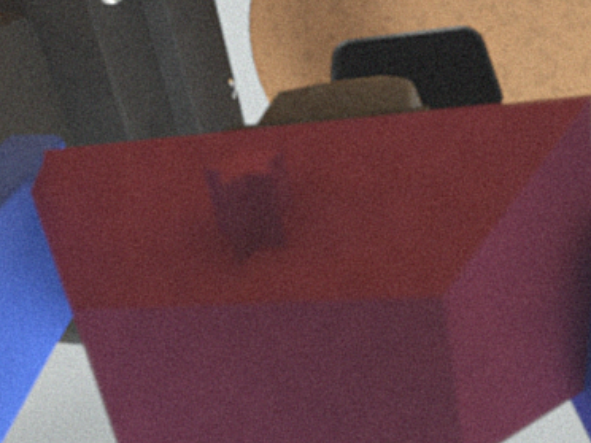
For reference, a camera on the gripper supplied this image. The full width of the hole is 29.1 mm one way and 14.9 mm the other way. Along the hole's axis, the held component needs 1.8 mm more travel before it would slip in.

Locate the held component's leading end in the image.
x=352, y=100
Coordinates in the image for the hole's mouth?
x=409, y=77
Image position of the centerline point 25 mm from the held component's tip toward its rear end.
x=333, y=164
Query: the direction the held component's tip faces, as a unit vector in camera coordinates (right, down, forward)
[0.17, -0.31, 0.94]
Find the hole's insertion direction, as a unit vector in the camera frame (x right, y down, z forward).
[0.20, -0.34, 0.92]
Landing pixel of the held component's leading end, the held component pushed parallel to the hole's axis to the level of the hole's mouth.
x=354, y=96
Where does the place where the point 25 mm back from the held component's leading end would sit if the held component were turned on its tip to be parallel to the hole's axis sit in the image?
x=327, y=169
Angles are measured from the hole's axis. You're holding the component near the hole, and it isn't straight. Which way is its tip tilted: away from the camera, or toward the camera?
away
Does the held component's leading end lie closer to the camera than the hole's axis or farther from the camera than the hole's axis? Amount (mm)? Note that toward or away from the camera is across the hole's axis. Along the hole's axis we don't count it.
6 mm farther
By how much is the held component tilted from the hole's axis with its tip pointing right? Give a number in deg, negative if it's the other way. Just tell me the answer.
-1.3
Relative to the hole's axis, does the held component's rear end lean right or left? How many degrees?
1.3° right
